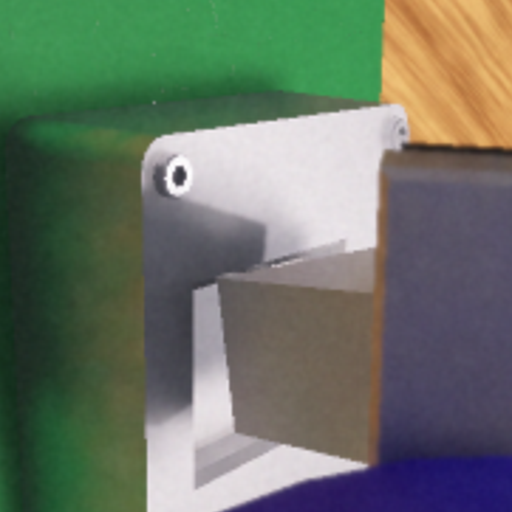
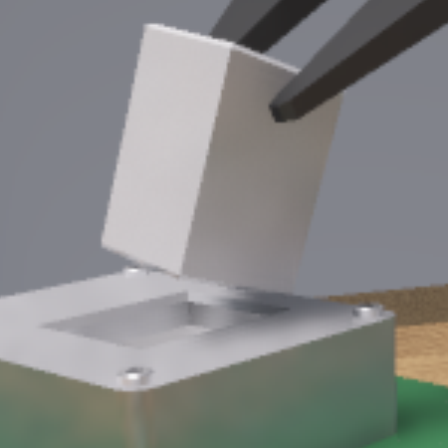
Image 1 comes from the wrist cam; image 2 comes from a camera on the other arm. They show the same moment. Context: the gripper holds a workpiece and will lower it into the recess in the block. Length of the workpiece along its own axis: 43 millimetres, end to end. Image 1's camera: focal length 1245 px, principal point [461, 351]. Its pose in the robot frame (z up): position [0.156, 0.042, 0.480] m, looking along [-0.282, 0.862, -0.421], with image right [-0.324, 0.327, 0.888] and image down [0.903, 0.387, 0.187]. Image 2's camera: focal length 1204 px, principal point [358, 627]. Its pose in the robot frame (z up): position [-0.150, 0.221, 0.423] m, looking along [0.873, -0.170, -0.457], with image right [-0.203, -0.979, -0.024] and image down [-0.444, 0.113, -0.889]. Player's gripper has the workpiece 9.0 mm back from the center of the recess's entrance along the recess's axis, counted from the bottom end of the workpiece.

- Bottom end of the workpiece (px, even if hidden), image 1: [306, 334]
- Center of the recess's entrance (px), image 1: [274, 356]
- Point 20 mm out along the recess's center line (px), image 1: [378, 379]
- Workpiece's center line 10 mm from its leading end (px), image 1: [348, 340]
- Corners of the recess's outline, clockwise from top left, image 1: [201, 293], [340, 249], [335, 407], [201, 476]
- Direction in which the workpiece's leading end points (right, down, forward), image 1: [-0.72, -0.10, 0.68]
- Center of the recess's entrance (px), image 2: [166, 317]
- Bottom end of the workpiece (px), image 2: [198, 273]
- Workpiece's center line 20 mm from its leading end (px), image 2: [221, 174]
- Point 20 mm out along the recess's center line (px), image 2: [156, 218]
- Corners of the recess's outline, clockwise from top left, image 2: [48, 325], [187, 292], [280, 309], [141, 346]
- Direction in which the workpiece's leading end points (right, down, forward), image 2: [-0.28, 0.90, 0.34]
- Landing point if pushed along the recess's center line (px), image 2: [201, 317]
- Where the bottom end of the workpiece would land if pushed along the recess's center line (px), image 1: [260, 324]
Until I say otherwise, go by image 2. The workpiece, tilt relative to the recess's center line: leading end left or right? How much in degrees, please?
18.2° left
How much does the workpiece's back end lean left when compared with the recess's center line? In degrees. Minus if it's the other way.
-18.2
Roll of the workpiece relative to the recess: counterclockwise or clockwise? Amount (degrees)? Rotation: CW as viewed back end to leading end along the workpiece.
0.3° counterclockwise
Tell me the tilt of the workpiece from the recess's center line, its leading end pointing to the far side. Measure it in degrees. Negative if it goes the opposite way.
-4.0
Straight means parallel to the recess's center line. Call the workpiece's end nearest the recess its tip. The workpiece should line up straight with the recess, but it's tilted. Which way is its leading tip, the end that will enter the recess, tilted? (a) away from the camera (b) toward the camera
b
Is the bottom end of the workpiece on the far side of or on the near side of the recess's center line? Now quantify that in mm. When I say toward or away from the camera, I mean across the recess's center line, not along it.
2.2 mm to the near side
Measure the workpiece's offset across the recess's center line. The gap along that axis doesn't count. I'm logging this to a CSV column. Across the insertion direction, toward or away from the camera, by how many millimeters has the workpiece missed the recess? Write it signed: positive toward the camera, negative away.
2.2
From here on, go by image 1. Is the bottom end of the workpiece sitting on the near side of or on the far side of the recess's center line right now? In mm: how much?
6.2 mm to the near side
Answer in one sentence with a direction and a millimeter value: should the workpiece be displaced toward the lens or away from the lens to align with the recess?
It should be displaced 6.2 mm away from the lens.
